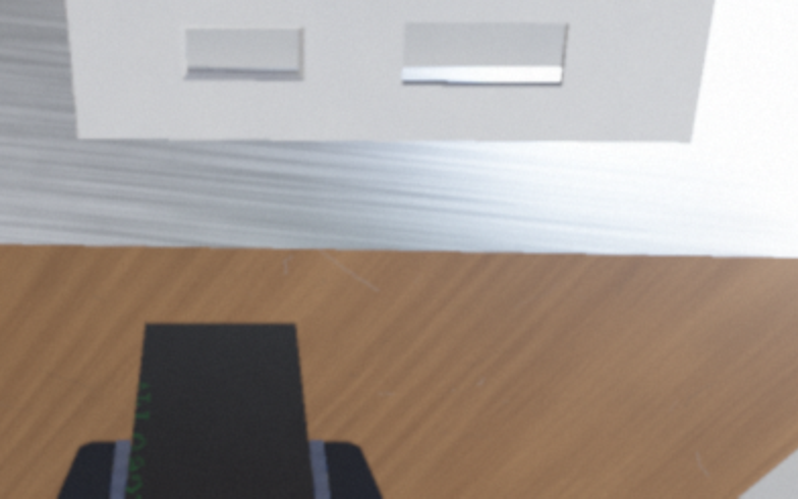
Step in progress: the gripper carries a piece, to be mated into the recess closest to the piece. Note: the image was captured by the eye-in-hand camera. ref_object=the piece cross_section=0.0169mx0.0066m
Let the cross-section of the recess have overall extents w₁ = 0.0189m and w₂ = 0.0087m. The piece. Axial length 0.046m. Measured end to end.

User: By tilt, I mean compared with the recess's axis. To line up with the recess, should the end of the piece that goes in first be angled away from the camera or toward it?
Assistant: toward
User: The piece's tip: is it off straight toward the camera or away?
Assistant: Away, by 10°.
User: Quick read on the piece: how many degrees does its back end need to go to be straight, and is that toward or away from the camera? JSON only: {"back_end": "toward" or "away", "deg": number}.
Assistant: {"back_end": "away", "deg": 10}
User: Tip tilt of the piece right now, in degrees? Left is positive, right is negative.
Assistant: +2°
